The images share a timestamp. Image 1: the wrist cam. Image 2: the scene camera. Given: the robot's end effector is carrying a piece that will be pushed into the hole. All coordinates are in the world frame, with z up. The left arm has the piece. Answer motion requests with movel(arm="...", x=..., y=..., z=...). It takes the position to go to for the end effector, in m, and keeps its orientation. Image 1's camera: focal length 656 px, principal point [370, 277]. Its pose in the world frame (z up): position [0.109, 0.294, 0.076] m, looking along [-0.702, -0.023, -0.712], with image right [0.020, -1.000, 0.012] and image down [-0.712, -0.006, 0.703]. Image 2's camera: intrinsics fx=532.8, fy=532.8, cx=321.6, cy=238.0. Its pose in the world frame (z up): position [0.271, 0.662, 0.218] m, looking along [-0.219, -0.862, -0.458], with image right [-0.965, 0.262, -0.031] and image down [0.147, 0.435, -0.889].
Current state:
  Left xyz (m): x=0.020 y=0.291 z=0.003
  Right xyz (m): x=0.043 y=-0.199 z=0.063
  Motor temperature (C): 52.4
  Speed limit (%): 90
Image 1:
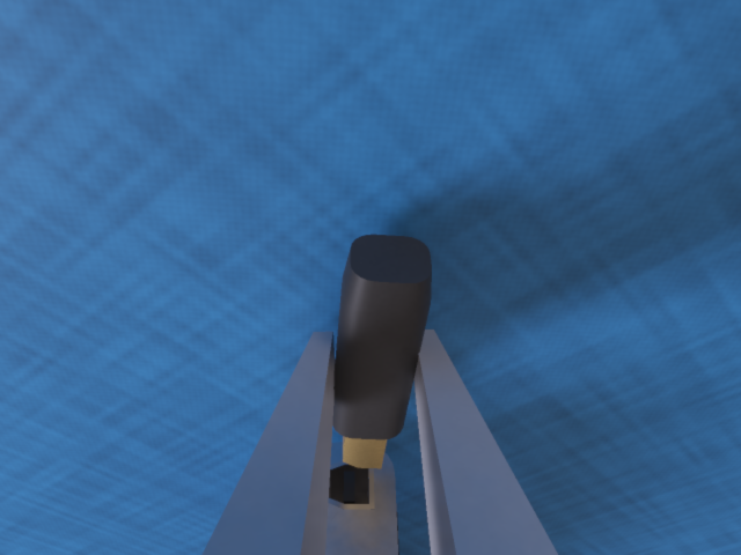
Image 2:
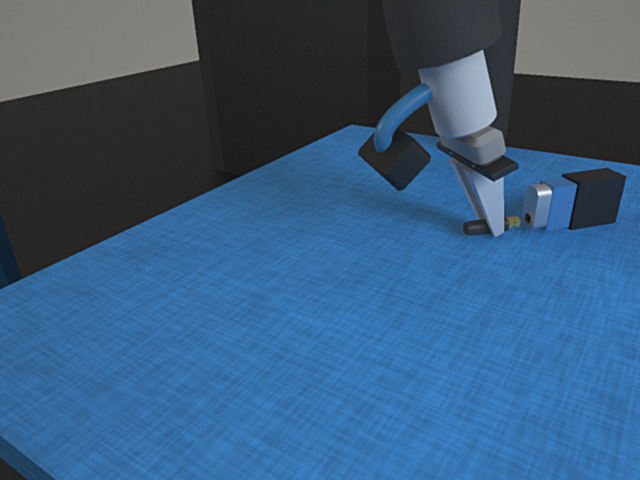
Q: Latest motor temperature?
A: 52.4 C

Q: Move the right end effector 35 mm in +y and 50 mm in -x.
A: movel(arm="right", x=-0.007, y=-0.164, z=0.063)
